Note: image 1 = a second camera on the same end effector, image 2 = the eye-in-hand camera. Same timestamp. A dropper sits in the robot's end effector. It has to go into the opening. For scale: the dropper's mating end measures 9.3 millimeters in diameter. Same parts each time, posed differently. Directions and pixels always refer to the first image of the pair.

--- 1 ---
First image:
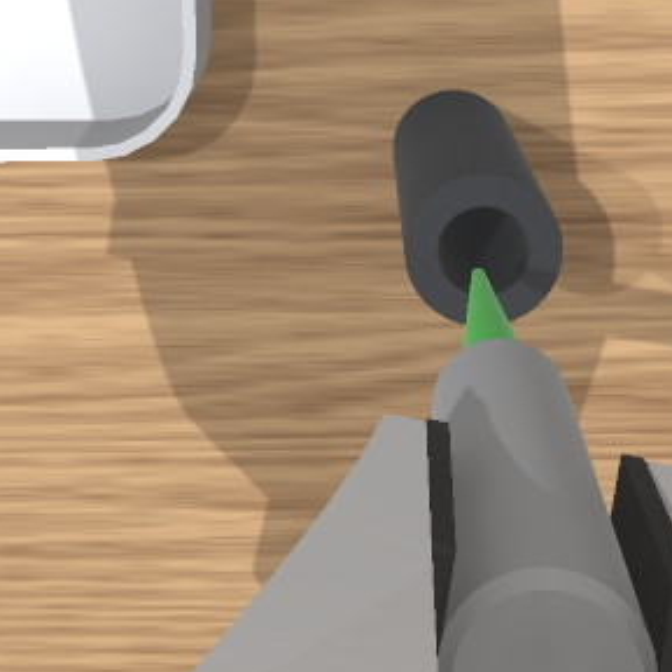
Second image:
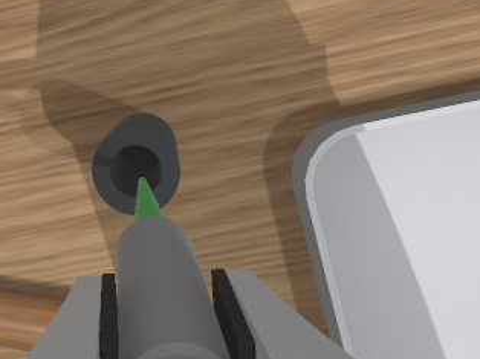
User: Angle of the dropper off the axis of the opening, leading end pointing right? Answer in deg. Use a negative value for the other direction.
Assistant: 1

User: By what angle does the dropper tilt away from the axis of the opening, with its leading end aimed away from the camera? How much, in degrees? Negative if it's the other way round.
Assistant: 7
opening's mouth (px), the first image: [483, 251]
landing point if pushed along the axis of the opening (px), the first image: [470, 244]

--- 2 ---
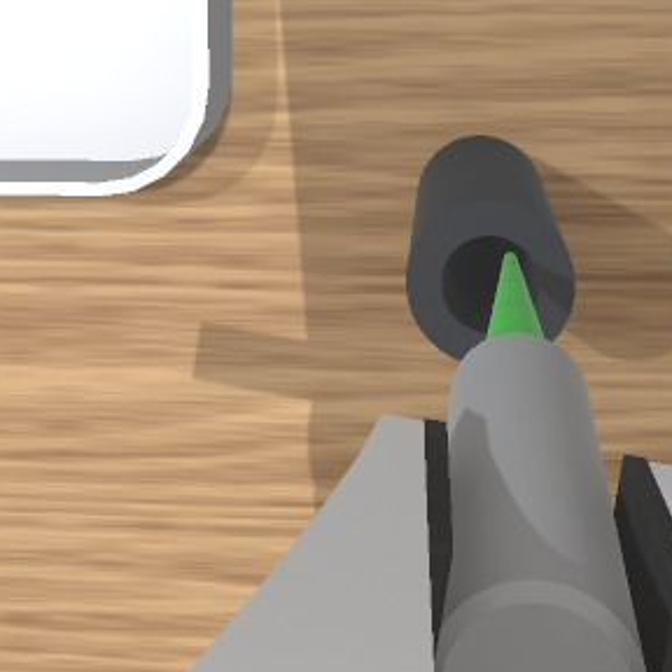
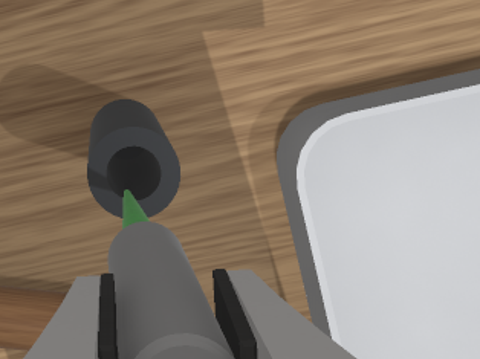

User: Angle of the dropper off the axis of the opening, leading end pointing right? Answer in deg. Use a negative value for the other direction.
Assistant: 2

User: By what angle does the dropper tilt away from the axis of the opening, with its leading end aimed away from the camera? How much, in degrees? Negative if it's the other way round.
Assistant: -1
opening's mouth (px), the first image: [490, 284]
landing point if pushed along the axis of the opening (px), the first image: [509, 255]

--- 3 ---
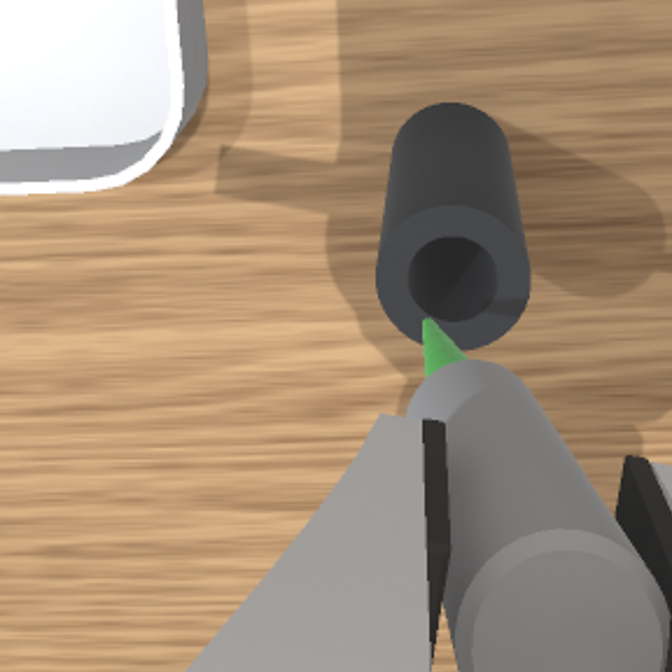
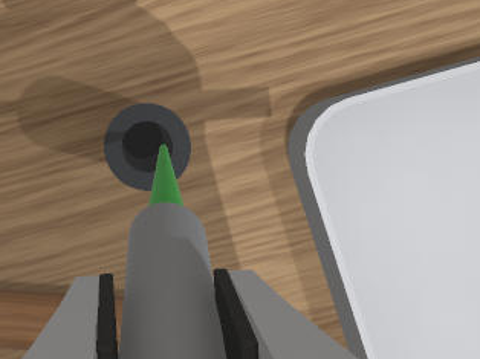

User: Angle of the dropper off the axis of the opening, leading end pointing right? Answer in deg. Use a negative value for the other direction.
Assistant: -6

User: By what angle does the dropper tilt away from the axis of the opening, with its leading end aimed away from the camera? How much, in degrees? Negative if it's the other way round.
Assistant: 14
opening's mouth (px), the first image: [452, 279]
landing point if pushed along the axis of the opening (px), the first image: [429, 278]

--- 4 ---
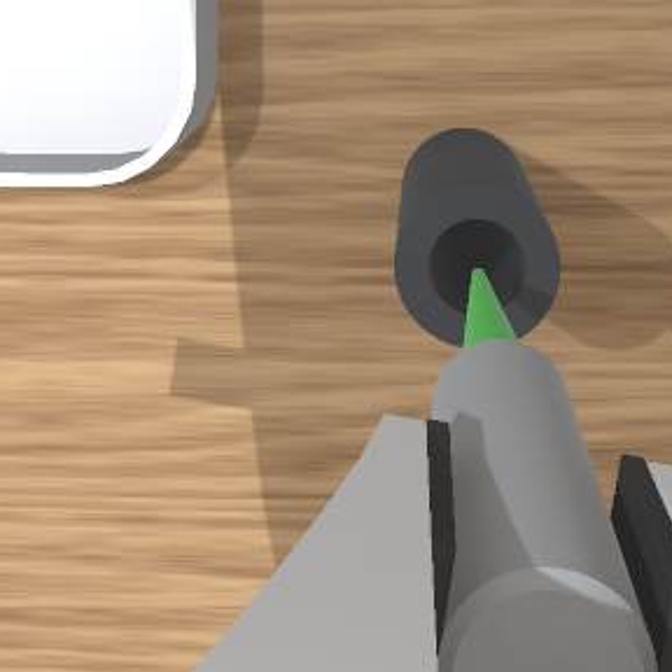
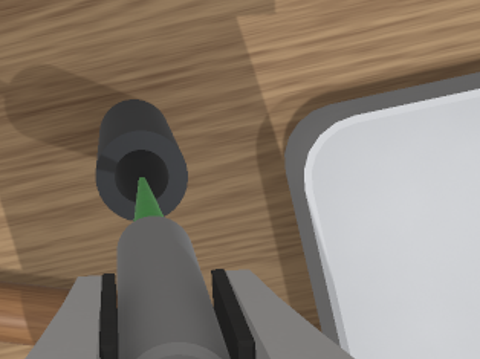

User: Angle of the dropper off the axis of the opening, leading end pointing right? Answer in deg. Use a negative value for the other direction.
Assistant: 0

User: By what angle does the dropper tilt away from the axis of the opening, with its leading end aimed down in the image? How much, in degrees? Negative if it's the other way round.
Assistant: 0
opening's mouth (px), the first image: [477, 267]
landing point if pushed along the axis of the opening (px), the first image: [477, 267]

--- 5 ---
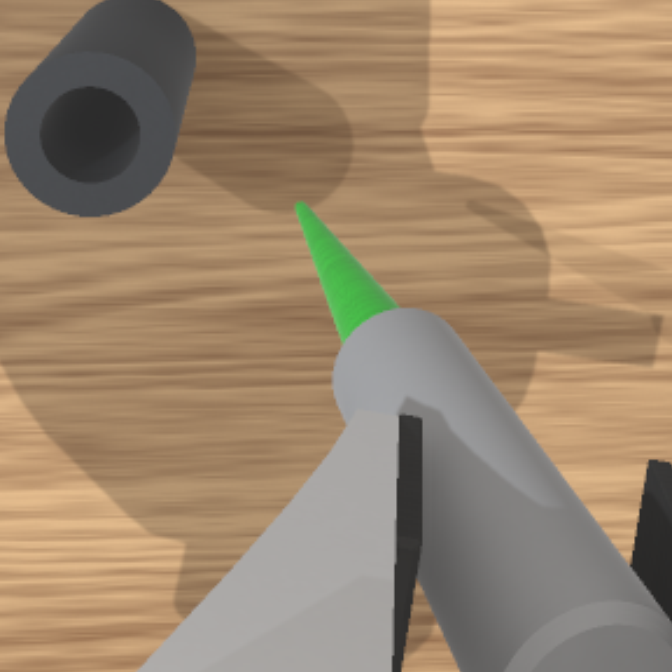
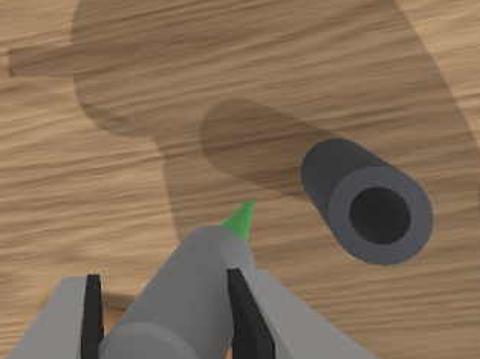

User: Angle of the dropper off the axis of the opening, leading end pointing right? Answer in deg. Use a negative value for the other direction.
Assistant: -9
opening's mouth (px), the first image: [90, 135]
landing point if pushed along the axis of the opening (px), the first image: [299, 194]

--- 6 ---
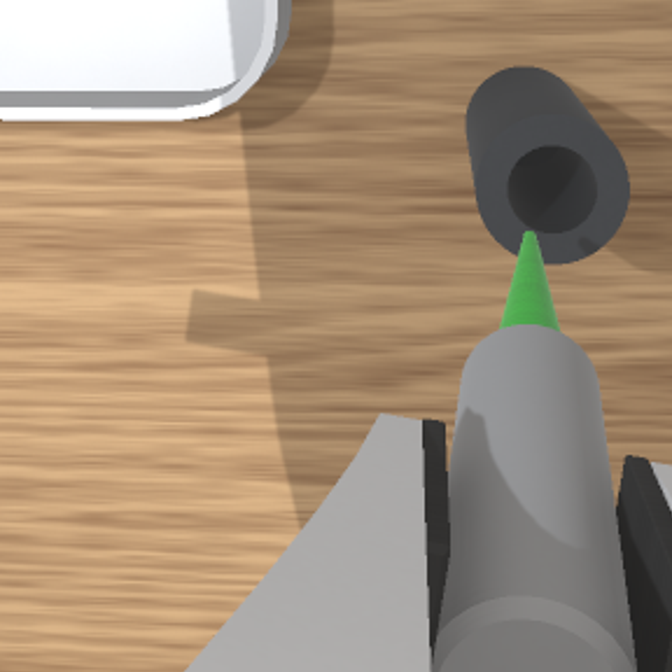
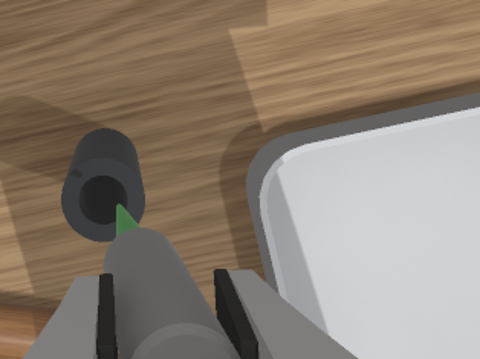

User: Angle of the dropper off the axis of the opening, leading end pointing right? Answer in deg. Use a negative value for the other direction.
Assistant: 5

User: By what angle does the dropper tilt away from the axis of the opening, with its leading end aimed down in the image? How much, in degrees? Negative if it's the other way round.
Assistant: -2
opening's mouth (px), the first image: [552, 189]
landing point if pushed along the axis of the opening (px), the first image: [519, 202]
